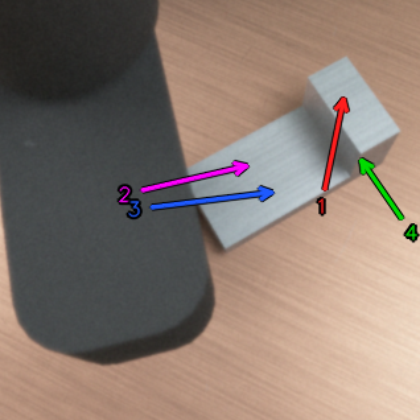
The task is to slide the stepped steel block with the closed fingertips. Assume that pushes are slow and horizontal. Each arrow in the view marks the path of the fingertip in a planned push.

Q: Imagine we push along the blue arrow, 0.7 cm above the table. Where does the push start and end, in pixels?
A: From (152, 207) to (271, 192)

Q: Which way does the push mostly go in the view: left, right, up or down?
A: right

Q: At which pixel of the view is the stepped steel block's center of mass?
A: (307, 149)

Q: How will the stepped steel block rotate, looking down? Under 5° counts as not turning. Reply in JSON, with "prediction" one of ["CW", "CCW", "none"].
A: {"prediction": "CCW"}
